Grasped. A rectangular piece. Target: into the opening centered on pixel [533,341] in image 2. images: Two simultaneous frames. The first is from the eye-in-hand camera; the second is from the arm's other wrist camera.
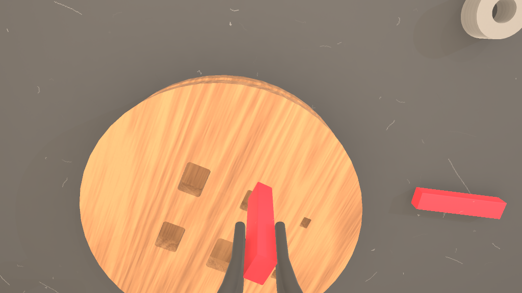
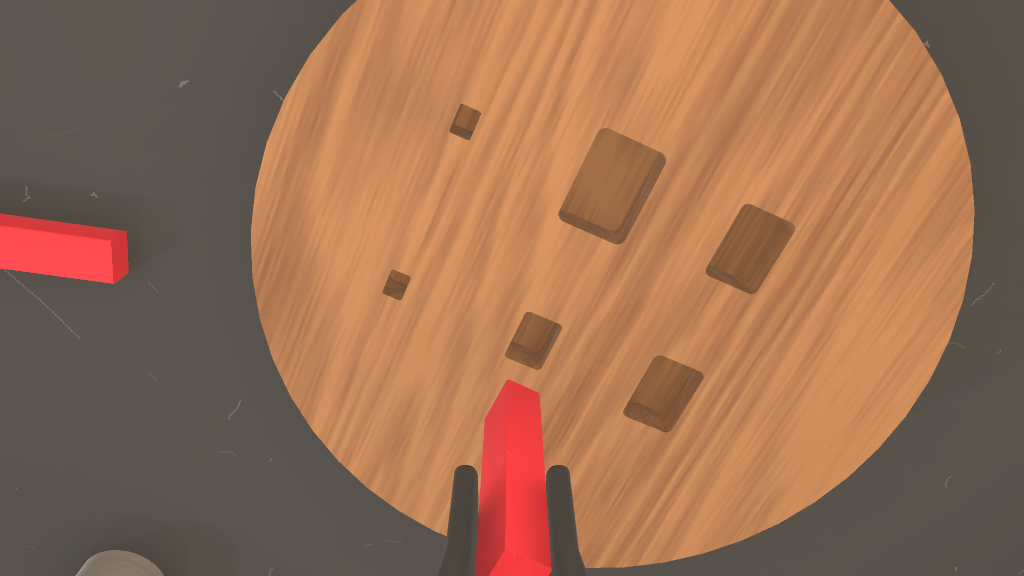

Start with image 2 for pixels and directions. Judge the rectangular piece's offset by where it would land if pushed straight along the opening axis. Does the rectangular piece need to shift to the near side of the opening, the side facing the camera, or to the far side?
near
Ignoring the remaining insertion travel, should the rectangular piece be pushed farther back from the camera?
No.
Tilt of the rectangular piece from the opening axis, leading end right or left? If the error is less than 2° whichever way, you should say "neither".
neither
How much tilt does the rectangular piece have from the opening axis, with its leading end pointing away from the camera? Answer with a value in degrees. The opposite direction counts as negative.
+1.2
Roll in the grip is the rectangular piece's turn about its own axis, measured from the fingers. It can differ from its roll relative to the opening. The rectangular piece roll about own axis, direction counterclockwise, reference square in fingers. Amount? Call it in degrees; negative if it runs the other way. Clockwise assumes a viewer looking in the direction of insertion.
-26.9
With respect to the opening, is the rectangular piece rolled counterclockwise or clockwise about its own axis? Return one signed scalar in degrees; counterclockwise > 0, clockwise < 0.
-2.8
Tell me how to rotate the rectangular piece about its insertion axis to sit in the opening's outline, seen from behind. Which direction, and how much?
Counterclockwise, 2.8 degrees
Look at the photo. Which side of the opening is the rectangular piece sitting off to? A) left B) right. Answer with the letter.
A
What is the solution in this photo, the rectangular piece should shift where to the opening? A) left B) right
B
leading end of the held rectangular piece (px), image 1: [260, 193]
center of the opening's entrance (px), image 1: [251, 201]
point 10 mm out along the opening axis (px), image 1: [250, 214]
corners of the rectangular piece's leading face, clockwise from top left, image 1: [258, 181], [272, 187], [261, 205], [247, 199]
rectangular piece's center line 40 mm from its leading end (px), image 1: [260, 260]
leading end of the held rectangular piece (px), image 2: [512, 407]
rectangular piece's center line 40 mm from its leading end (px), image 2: [512, 564]
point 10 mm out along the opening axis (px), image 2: [533, 367]
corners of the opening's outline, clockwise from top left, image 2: [526, 310], [563, 325], [540, 371], [503, 356]
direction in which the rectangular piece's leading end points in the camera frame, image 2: [0.00, -0.36, 0.93]
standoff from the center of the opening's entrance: 8.7 mm
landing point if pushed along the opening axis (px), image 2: [512, 382]
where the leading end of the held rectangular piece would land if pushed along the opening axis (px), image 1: [259, 184]
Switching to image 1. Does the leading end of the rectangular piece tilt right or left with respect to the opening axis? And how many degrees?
right, 0.9°
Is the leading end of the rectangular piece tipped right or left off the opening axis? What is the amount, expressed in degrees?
right, 0.9°
